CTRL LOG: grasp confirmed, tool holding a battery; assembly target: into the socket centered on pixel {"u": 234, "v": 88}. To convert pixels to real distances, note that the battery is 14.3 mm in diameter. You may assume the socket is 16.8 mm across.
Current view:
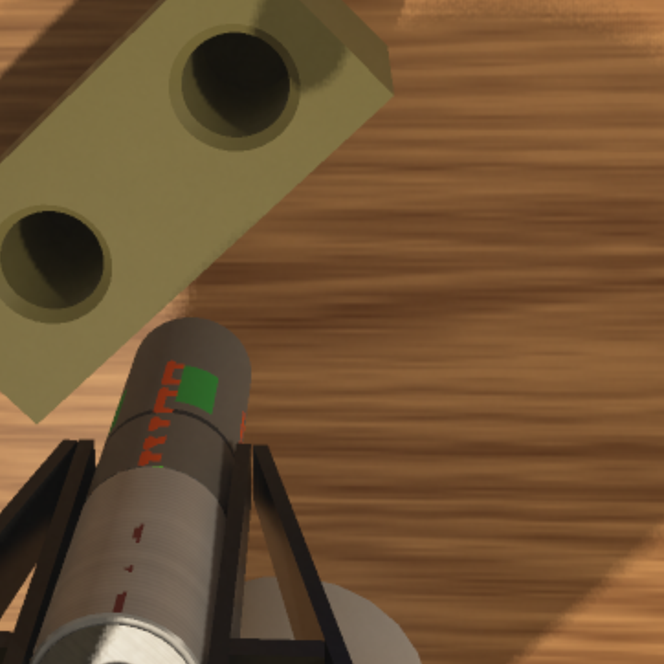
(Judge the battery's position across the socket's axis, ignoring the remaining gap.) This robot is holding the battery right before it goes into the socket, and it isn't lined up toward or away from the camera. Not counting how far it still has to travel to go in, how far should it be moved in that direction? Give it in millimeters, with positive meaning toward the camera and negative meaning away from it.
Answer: +22.5 mm
